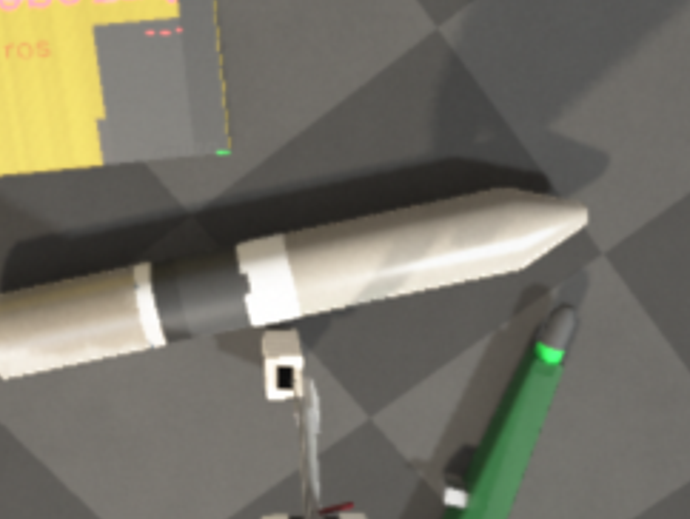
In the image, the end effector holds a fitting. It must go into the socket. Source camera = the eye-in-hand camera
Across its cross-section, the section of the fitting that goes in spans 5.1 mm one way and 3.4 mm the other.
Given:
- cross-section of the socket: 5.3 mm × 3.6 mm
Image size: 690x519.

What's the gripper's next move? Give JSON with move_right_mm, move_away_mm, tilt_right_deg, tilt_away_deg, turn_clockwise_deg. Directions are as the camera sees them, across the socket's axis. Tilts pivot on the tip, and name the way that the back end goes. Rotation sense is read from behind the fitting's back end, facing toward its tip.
{"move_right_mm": -3.3, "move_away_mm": -2.2, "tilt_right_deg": 3, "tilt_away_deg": 0, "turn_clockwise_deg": 15}
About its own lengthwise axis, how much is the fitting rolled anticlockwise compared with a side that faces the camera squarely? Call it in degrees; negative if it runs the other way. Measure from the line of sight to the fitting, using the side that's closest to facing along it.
13
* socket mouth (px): (284, 377)
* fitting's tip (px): (305, 389)
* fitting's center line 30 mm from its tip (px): (310, 482)
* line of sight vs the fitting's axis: 29 degrees
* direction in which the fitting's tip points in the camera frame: [-0.03, -0.38, 0.92]
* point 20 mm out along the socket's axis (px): (293, 435)
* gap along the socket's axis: 1.6 mm
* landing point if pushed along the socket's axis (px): (304, 385)
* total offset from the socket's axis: 4.0 mm
